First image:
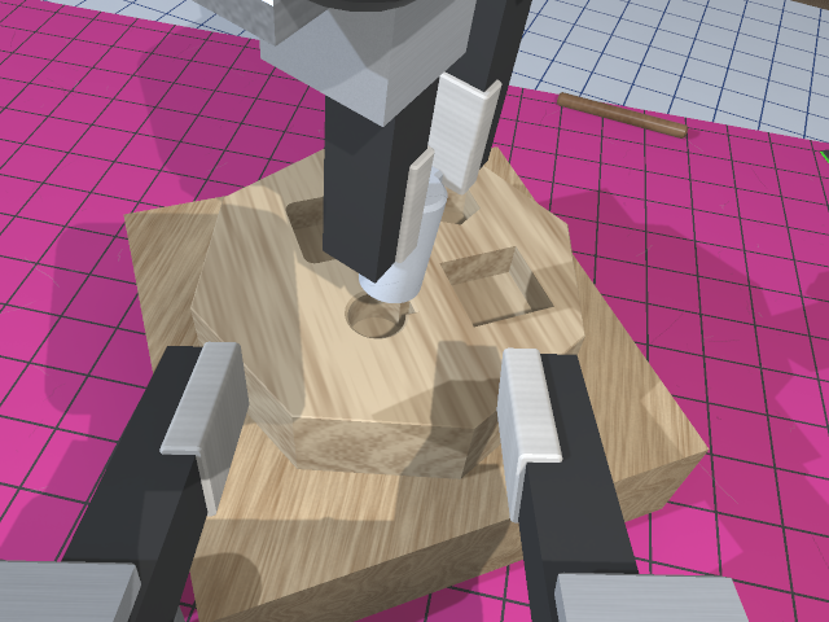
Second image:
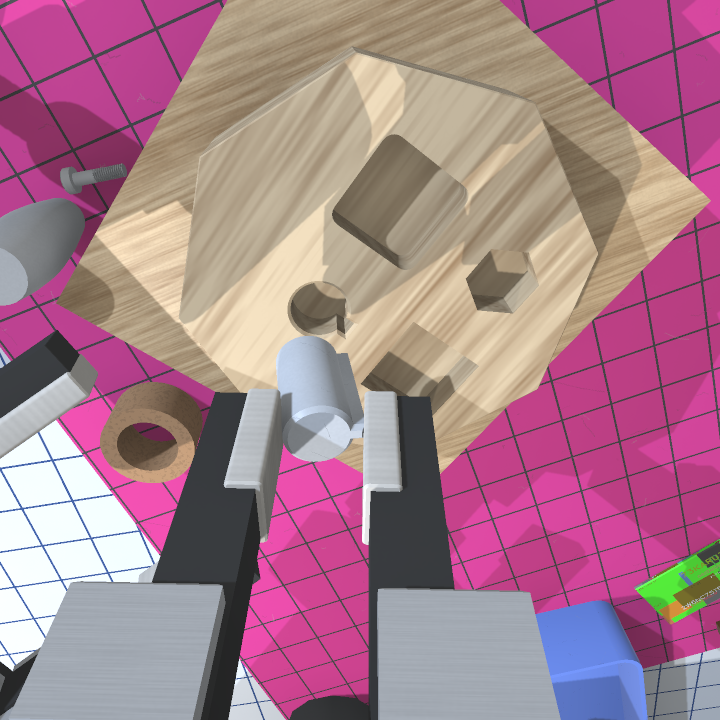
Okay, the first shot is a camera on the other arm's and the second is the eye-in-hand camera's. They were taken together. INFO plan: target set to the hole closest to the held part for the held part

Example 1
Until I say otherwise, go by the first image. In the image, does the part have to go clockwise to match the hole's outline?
Yes.

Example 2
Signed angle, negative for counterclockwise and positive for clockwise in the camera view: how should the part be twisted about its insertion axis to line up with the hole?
36°

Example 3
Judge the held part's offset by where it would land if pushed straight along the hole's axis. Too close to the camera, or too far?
Too close.

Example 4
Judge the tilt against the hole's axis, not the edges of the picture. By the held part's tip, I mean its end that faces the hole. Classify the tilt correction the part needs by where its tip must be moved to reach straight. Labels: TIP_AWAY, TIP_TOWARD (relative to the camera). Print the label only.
TIP_AWAY

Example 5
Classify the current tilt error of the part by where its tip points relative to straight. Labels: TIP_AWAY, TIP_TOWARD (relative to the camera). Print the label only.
TIP_TOWARD

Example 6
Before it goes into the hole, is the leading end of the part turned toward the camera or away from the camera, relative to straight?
toward

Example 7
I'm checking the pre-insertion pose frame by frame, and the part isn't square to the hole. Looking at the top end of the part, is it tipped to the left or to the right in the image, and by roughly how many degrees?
To the right, about 7°

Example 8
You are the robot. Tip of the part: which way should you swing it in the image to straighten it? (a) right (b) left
a

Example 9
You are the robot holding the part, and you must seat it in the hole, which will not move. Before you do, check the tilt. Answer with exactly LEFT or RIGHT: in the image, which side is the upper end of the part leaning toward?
RIGHT

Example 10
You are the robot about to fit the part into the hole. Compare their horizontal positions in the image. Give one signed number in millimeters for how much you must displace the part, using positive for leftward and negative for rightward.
+2.9 mm
